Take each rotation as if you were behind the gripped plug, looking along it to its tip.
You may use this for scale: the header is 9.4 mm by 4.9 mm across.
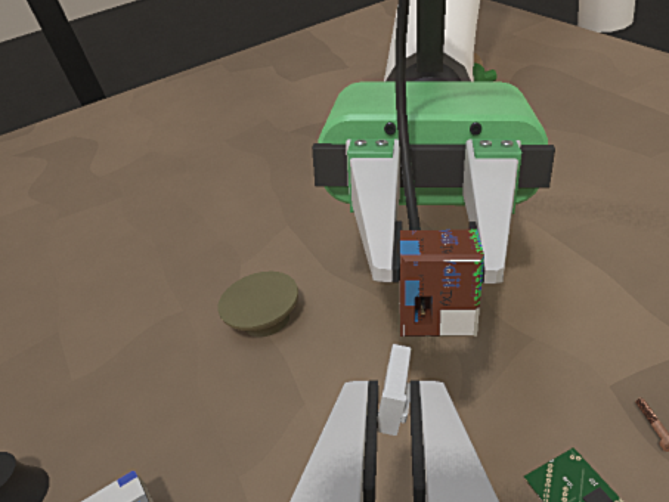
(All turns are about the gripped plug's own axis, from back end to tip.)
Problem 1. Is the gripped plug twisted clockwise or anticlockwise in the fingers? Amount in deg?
10° clockwise

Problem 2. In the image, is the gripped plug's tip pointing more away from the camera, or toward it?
Away

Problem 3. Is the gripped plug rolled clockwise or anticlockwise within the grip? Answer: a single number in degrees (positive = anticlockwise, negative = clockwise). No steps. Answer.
-10
